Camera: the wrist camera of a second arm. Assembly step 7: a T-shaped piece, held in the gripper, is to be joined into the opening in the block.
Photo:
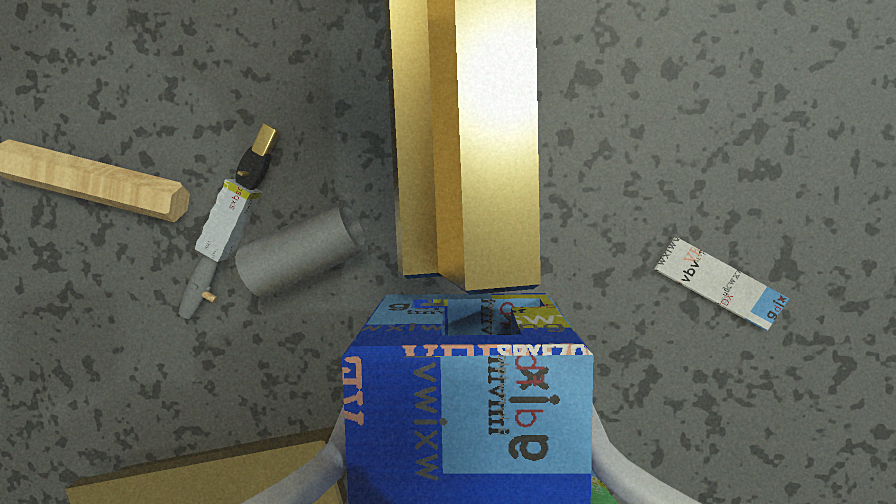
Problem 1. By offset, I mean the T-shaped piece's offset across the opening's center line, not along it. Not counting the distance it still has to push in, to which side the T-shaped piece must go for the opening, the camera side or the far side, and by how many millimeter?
To the far side, 2.8 mm.
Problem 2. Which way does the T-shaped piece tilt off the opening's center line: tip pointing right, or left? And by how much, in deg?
right, 1 degree
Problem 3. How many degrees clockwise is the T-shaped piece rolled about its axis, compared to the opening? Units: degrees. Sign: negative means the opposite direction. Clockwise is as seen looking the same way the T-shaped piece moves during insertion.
-15
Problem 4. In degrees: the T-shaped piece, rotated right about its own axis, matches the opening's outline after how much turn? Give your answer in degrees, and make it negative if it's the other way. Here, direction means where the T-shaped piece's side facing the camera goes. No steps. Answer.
-15
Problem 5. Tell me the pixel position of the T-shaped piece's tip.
[479, 279]
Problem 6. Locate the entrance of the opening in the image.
[478, 314]
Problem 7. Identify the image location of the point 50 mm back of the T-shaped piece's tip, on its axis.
[471, 33]
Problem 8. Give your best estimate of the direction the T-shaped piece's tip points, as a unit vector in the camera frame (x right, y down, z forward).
[0.04, 0.99, 0.12]
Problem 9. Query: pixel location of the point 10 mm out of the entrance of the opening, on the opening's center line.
[478, 269]
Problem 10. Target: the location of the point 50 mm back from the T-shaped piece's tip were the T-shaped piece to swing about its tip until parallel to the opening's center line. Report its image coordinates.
[477, 32]
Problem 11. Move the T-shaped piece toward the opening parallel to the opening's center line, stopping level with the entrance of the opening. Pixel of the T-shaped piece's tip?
[480, 317]
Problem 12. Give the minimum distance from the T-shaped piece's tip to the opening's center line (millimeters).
2.9 mm
